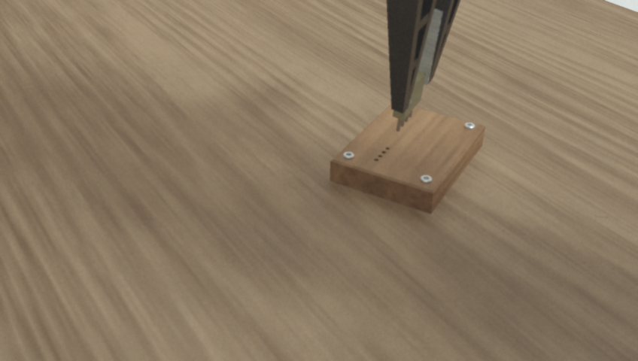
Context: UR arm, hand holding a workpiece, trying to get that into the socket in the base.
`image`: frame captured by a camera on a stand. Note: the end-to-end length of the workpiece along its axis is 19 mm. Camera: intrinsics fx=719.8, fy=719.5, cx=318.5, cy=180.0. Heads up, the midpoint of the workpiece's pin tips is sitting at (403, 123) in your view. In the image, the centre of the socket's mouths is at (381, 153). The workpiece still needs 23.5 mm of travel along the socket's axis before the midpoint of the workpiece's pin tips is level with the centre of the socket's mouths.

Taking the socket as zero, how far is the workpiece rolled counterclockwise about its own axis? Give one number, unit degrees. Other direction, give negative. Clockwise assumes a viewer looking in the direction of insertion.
0
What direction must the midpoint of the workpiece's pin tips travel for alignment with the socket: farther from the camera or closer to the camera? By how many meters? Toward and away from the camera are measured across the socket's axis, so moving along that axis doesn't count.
0.0154 m farther
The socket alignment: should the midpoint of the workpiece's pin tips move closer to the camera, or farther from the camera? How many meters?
0.0154 m farther
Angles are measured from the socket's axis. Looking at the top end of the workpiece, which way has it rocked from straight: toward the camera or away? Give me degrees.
Toward the camera, 9°
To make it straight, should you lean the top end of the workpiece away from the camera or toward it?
away
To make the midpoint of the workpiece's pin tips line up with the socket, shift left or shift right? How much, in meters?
0.0076 m left
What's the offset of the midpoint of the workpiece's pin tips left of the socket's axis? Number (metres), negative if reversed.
-0.0076
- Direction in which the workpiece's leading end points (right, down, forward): [-0.06, 0.73, 0.68]
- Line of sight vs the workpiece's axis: 53 degrees
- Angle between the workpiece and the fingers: 0 degrees
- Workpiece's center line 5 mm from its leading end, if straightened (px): (405, 111)
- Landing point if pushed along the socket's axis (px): (399, 175)
